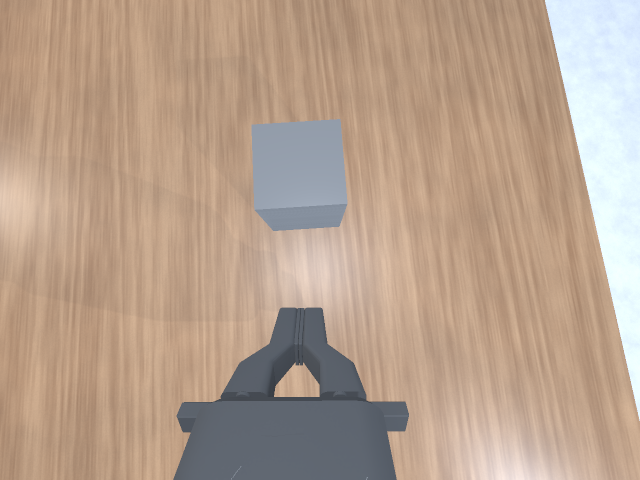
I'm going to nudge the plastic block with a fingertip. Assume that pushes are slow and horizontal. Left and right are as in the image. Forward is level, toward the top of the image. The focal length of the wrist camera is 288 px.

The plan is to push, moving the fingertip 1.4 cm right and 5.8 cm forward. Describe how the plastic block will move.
It slides, and turns counterclockwise by about 10° (seen from above).

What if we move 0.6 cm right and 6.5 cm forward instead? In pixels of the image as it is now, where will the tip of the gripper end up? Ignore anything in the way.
(313, 202)

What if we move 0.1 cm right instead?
(303, 318)

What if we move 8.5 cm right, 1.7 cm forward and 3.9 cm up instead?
(498, 288)

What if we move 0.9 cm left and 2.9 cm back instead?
(284, 374)
